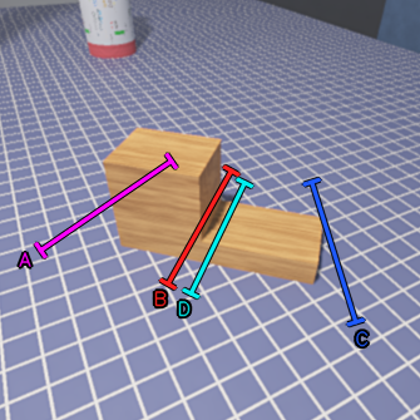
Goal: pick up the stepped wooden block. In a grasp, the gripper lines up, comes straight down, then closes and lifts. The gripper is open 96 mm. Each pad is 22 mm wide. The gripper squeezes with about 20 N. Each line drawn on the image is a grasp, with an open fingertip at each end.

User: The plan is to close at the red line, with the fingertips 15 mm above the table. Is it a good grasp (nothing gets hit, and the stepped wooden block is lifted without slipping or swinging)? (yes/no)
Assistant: yes
